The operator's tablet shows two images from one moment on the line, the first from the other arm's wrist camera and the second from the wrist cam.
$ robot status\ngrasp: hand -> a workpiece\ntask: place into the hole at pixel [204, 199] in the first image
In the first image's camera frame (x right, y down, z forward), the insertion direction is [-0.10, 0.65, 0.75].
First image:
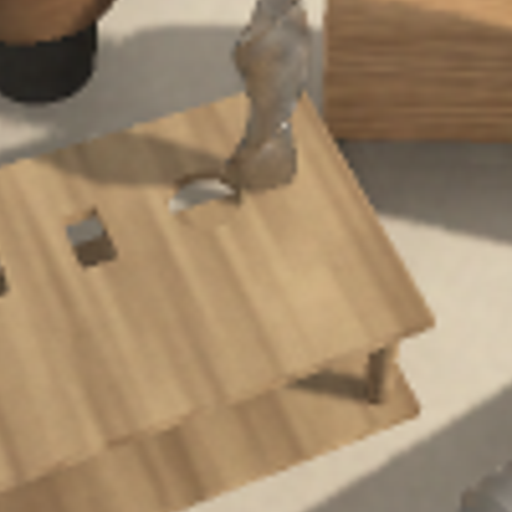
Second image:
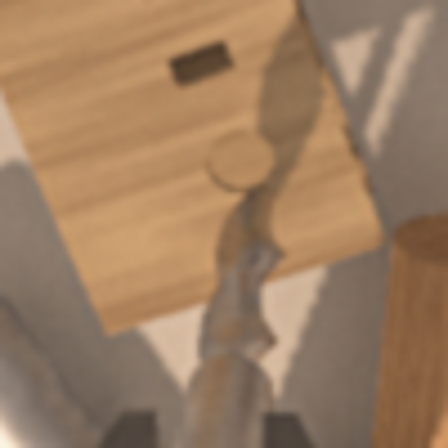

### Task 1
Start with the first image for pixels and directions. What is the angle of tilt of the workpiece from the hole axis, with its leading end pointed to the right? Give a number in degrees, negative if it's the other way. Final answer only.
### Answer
-3
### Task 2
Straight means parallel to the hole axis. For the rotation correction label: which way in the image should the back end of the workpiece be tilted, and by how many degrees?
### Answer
Left, 3°
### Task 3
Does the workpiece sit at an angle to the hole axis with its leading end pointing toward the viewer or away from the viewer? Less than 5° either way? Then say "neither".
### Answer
neither
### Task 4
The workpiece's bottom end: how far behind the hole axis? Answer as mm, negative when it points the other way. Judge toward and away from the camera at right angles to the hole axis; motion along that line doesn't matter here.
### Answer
3.1
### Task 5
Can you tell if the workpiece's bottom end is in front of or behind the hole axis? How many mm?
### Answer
Behind, 3.1 mm
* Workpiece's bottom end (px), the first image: (259, 173)
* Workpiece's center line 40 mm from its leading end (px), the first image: (274, 18)
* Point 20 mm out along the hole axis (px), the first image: (202, 121)
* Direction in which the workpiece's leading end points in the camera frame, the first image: [-0.15, 0.60, 0.78]
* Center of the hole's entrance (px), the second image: (240, 162)
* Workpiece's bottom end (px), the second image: (256, 213)
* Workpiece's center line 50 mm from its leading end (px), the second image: (236, 349)
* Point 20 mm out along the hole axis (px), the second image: (239, 202)
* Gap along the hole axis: 2.8 mm
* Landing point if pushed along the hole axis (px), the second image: (256, 208)
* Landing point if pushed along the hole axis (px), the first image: (259, 184)
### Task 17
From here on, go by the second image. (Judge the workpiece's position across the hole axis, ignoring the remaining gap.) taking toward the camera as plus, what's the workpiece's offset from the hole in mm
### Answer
-9.0 mm
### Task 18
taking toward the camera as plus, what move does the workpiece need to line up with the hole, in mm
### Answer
+9.0 mm
